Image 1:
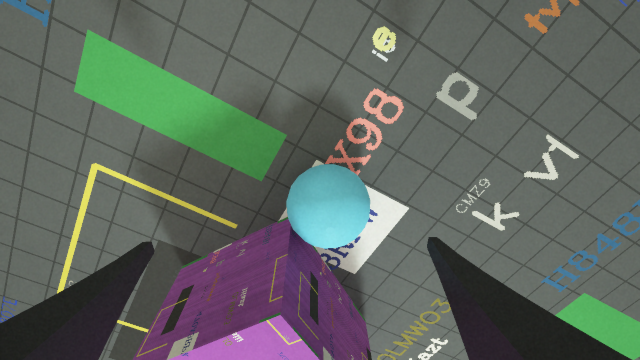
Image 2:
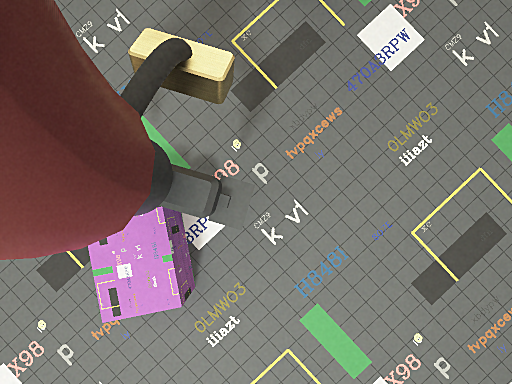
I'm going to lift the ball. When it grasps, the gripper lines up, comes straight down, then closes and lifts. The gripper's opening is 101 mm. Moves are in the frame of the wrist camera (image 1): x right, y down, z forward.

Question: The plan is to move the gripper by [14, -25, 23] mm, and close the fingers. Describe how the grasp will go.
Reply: A finger catches its edge, and pushes it aside.

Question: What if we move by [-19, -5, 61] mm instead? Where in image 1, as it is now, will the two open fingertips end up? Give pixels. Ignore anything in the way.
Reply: [176, 213] and [356, 210]

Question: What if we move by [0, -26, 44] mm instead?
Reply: [199, 175] and [397, 172]

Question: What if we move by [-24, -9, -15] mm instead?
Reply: [52, 227] and [369, 222]

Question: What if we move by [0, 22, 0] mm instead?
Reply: [153, 306] and [427, 301]

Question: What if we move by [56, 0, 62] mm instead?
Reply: [310, 223] and [488, 220]

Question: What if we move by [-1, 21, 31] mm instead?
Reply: [187, 276] and [403, 272]
